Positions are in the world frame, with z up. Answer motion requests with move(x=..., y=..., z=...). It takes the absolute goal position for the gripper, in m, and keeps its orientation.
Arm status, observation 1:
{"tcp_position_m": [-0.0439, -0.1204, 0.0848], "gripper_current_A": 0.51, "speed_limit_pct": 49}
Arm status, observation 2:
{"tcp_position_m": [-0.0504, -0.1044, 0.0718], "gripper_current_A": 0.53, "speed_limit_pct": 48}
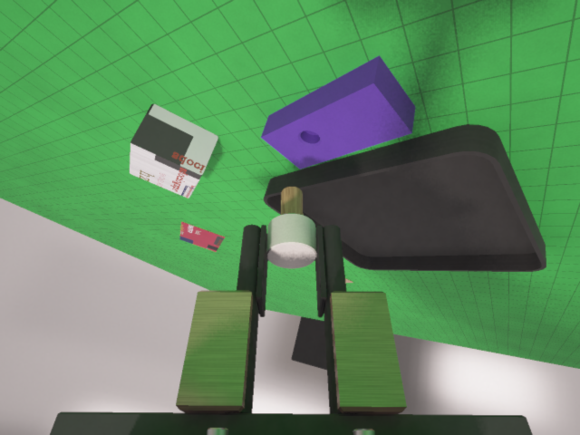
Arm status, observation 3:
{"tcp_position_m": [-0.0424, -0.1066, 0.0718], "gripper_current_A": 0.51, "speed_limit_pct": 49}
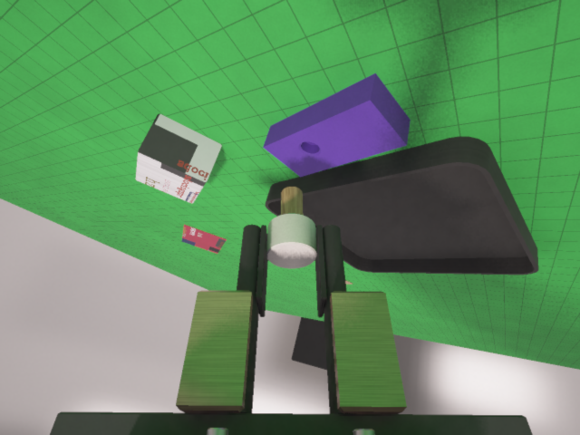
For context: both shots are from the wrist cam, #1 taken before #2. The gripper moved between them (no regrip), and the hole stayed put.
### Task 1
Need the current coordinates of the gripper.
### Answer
[-0.0424, -0.1066, 0.0718]
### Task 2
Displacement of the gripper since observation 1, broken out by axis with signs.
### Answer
[0.0015, 0.0138, -0.0130]
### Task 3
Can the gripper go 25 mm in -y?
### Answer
move(x=-0.0424, y=-0.1316, z=0.0718)
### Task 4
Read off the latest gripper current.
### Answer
0.51 A
